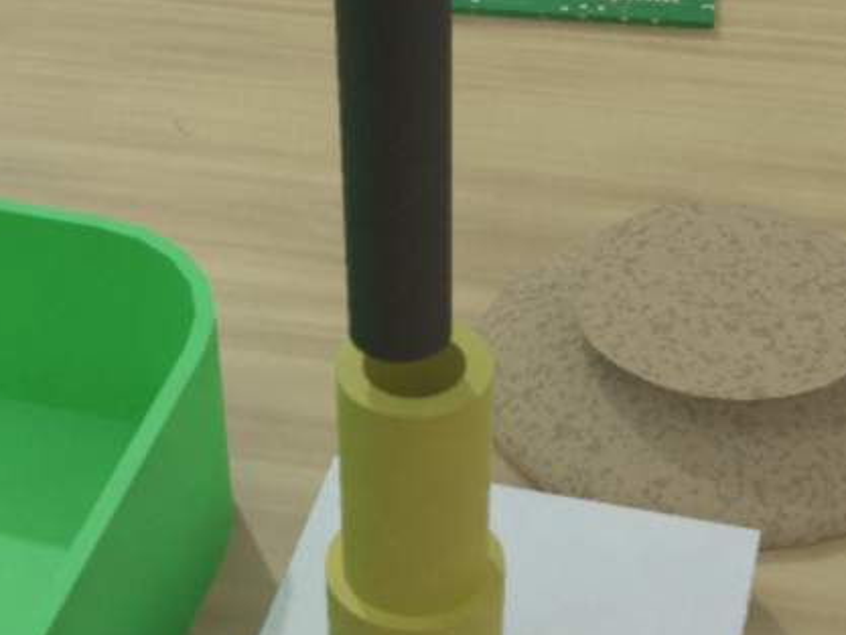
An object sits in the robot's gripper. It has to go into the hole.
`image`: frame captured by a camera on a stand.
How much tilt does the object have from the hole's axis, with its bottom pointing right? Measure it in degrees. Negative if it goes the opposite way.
1

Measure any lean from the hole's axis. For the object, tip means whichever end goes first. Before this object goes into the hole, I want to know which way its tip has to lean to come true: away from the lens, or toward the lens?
Away from the lens

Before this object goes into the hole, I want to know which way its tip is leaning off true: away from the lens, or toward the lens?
Toward the lens

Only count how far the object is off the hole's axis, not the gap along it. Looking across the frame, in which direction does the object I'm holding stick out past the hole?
To the left.

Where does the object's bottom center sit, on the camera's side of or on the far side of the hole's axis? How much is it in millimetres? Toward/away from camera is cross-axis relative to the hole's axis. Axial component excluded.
Camera's side, 0.3 mm
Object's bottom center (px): (400, 330)
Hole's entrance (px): (414, 364)
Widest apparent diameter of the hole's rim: 105 px
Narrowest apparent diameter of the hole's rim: 68 px
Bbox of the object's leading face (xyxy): [348, 299, 452, 362]
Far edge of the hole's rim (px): (413, 330)
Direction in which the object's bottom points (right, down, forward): [0.04, 0.76, 0.65]
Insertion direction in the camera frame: [0.03, 0.74, 0.68]
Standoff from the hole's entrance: 4.7 mm
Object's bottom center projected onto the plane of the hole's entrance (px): (400, 366)
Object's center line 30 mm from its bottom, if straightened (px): (397, 75)
